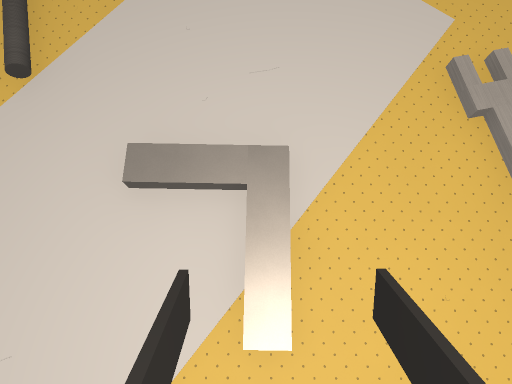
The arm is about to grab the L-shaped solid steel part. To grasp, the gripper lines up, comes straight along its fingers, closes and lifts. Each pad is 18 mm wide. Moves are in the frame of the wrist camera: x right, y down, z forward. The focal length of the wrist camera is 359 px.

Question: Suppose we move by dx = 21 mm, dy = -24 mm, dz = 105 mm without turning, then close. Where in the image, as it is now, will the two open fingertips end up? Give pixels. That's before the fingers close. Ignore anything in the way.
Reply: (254, 207) and (352, 207)

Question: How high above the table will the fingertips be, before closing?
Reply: 9 mm

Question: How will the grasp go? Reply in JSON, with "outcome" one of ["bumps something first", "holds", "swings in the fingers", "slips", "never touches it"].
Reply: {"outcome": "bumps something first"}

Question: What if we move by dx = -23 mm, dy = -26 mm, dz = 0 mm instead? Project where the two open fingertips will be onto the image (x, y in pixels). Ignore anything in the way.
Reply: (120, 215) and (304, 215)
